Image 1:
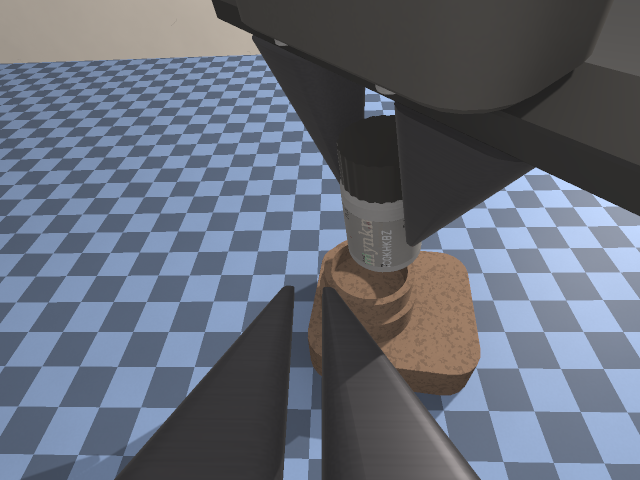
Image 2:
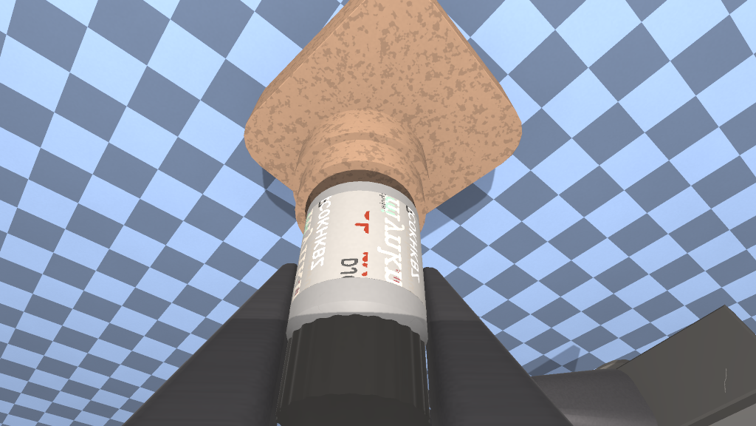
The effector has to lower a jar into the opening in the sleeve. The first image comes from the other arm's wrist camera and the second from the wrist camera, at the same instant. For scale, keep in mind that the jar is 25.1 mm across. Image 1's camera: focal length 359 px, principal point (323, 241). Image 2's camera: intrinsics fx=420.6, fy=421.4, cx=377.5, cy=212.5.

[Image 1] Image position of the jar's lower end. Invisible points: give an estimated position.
(384, 246)

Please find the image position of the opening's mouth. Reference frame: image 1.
(368, 267)

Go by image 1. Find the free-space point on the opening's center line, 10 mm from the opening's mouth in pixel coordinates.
(370, 248)

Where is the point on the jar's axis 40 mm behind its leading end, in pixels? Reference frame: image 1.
(381, 151)

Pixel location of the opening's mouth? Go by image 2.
(360, 216)

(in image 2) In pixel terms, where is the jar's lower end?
(363, 216)

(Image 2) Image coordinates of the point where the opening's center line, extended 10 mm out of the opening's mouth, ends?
(359, 243)

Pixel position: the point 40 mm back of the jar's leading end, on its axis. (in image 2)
(354, 396)

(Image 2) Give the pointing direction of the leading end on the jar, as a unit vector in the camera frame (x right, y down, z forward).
[0.01, -0.72, 0.69]

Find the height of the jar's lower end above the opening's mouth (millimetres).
7.5 mm

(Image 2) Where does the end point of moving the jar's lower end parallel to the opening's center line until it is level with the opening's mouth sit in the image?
(363, 196)

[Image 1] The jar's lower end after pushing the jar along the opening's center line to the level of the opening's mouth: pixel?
(382, 261)

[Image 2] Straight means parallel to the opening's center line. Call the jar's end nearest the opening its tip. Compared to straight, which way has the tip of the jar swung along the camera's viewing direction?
Toward the camera

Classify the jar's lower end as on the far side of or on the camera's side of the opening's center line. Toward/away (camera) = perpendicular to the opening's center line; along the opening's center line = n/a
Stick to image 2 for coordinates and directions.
camera's side

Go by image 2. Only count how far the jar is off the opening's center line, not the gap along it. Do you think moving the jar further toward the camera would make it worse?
Yes
